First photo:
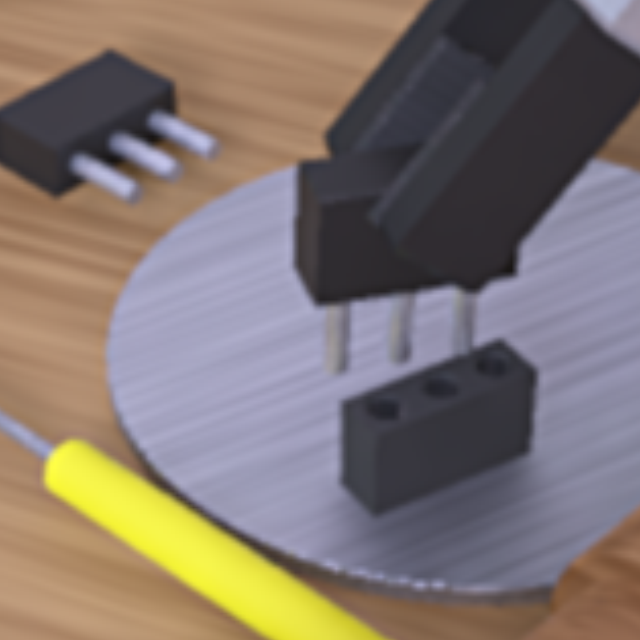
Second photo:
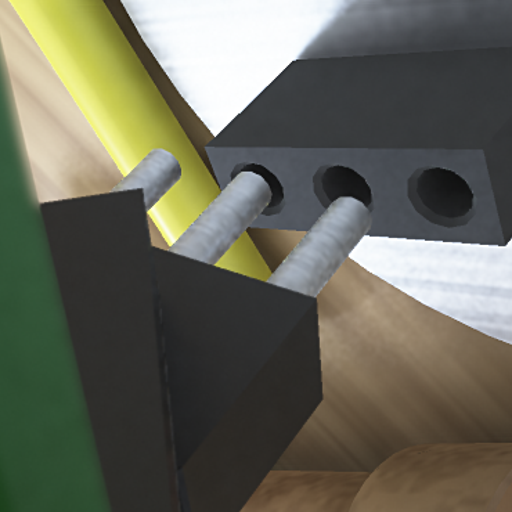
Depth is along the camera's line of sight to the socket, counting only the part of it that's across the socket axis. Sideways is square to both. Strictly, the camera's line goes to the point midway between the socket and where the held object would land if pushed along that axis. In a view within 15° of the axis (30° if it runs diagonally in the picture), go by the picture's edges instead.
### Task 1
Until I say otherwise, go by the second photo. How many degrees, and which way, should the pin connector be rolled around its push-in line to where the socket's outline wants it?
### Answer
15° counterclockwise.
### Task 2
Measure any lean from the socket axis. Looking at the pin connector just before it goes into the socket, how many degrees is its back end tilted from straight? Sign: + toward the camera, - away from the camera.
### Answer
+2°
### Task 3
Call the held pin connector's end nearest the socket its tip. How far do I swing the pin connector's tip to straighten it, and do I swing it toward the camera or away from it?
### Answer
2°, toward the camera
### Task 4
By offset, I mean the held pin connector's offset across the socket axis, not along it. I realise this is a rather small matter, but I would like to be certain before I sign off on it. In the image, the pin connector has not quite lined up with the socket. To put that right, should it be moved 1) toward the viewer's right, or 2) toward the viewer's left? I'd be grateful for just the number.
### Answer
1
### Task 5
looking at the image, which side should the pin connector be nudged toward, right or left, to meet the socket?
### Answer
right
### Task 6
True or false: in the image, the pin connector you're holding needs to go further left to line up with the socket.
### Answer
False
